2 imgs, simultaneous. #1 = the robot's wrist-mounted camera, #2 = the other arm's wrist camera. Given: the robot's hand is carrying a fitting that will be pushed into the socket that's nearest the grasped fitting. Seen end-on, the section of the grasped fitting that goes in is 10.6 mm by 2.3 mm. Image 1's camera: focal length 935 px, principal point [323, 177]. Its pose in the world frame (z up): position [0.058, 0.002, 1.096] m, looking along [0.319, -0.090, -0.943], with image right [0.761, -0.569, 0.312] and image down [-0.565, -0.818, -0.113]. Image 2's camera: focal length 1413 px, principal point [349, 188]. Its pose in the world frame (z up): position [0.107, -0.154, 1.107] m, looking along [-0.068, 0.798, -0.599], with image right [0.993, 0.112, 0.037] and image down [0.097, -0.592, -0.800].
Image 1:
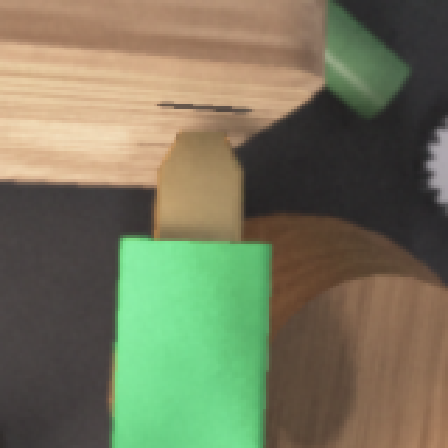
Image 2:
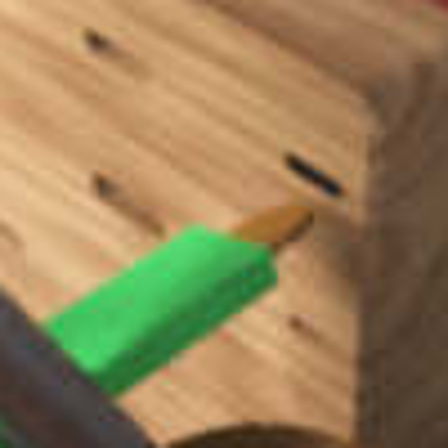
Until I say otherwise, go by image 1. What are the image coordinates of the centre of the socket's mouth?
[204, 107]
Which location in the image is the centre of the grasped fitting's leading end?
[202, 131]
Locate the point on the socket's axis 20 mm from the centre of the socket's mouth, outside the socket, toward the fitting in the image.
[200, 277]
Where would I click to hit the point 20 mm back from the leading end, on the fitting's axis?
[195, 294]
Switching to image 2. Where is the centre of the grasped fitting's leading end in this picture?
[305, 207]
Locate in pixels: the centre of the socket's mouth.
[313, 176]
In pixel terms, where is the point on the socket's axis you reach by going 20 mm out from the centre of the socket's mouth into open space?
[207, 237]
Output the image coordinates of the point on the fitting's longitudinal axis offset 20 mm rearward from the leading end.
[199, 278]
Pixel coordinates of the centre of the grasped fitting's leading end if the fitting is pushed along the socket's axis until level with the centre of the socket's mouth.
[315, 201]
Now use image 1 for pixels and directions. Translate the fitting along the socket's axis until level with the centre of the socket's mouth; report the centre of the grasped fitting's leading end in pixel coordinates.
[202, 114]
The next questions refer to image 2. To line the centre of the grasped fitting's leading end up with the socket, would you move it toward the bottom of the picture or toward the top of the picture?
up
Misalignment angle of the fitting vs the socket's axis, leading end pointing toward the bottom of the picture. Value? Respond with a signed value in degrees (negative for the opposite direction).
-3
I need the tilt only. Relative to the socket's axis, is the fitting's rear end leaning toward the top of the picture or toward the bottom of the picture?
down
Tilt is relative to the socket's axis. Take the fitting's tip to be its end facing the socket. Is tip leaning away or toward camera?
toward
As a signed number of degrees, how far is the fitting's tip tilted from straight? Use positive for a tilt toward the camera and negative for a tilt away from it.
+3°
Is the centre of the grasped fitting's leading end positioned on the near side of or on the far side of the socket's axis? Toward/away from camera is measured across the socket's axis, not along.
far side
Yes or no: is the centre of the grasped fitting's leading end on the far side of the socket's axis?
yes
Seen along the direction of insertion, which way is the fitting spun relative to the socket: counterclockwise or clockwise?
It's spun counterclockwise.
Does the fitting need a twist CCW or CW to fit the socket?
It needs an 18° twist CW.
